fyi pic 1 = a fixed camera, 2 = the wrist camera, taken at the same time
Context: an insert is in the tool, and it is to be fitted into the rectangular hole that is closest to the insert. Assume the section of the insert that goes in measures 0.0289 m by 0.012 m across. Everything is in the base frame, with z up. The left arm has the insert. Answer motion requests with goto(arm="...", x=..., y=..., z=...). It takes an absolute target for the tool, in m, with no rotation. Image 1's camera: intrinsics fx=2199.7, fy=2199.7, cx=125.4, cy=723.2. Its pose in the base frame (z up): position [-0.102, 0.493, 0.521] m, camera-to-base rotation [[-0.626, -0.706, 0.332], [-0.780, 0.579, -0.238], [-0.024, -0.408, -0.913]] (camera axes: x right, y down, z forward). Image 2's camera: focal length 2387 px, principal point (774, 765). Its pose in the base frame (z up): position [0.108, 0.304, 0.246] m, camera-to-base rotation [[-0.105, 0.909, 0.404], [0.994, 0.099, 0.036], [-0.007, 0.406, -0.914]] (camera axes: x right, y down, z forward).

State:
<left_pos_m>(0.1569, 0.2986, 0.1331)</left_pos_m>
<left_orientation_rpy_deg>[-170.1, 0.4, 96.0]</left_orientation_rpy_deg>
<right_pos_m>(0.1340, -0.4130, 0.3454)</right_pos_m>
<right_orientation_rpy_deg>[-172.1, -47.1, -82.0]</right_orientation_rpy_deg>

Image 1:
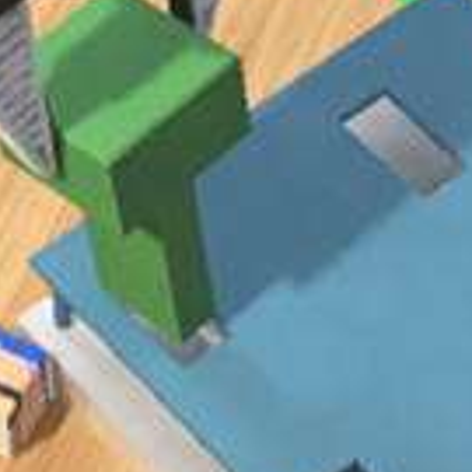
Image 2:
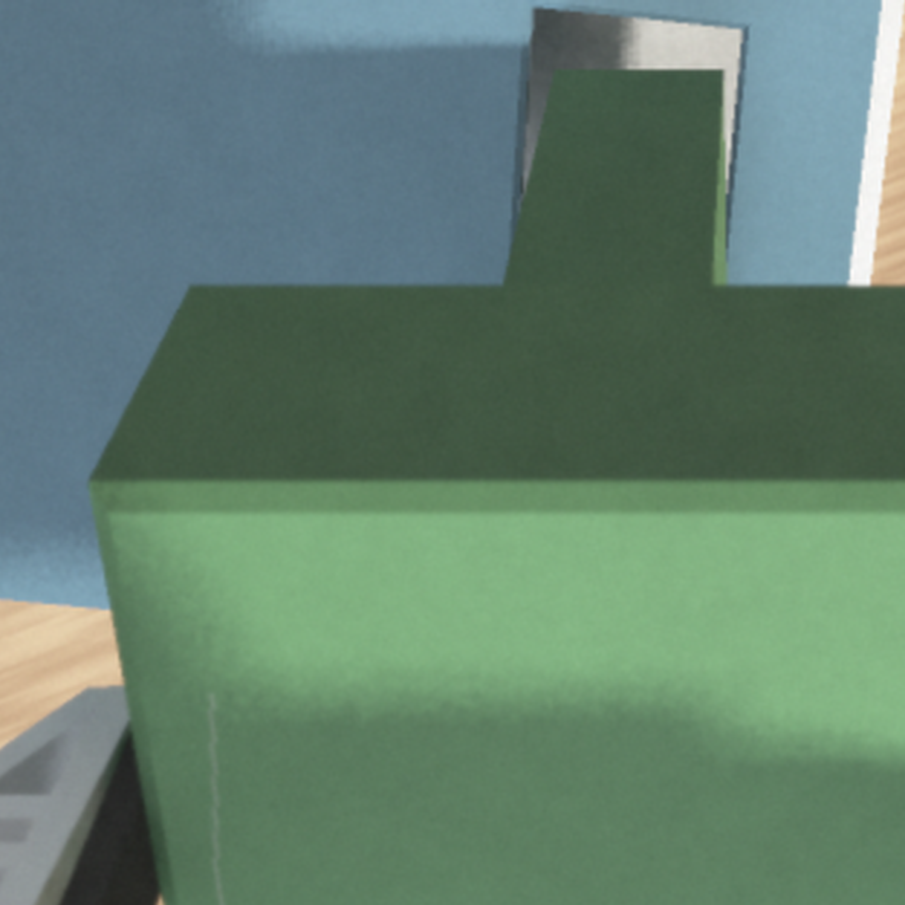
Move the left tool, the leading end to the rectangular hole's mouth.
goto(arm="left", x=0.1564, y=0.2964, z=0.1306)
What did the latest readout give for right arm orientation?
[-172.1, -47.1, -82.0]
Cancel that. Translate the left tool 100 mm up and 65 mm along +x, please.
goto(arm="left", x=0.2219, y=0.2986, z=0.2331)
